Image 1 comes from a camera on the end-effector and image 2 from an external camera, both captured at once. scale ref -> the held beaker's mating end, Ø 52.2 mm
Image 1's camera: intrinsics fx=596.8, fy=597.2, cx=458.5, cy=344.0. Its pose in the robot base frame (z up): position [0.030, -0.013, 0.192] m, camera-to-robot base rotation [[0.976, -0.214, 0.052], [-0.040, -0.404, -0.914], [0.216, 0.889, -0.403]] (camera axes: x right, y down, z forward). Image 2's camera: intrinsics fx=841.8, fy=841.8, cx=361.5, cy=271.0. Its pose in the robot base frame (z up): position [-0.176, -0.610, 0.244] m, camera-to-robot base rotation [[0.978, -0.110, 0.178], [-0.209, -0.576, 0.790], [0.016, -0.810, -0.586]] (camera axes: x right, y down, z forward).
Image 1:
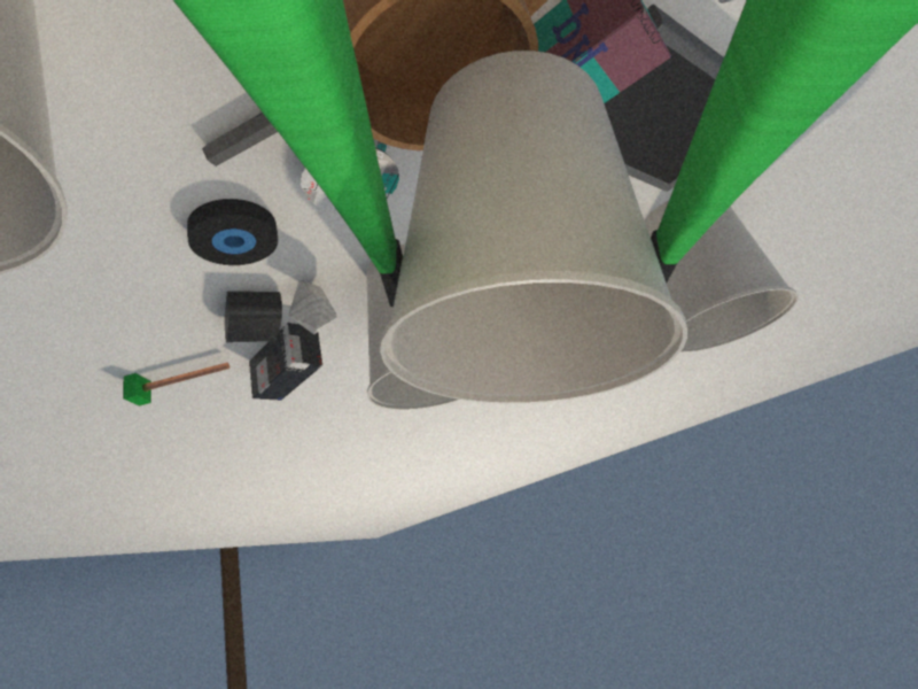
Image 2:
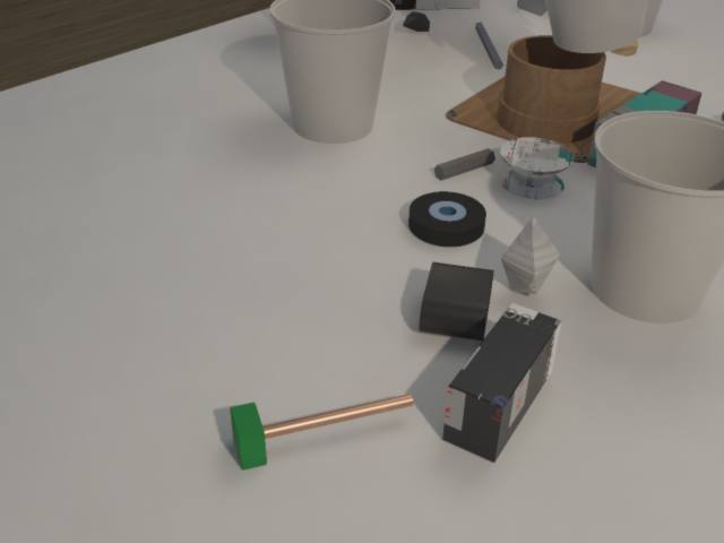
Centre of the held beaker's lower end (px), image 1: (515, 124)
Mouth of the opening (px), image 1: (440, 77)
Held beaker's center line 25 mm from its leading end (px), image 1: (519, 190)
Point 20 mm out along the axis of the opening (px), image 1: (454, 127)
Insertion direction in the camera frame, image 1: [-0.22, -0.89, 0.40]
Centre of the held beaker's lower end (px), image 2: (597, 34)
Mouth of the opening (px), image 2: (556, 52)
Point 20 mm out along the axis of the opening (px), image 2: (561, 20)
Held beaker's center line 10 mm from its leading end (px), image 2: (596, 18)
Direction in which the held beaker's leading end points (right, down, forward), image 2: [0.19, 0.78, 0.60]
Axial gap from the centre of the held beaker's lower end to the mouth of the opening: 14 mm
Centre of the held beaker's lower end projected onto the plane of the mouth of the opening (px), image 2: (593, 56)
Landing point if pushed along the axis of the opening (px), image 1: (503, 91)
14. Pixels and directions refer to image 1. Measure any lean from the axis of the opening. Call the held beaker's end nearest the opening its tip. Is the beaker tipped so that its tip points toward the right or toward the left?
Its tip points toward the right.
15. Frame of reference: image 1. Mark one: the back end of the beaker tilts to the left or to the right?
left
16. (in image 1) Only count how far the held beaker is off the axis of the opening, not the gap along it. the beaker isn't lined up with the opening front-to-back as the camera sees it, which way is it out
back, away from the camera
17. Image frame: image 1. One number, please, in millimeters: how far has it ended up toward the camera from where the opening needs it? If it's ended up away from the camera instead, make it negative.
-14 mm
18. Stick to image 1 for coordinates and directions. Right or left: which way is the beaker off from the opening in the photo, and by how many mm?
Right, 17 mm
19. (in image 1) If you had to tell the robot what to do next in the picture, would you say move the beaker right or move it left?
I'd say move it left.
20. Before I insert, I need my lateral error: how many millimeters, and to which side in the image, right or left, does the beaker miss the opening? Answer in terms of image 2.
22 mm, right
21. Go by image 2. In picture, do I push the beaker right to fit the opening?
No
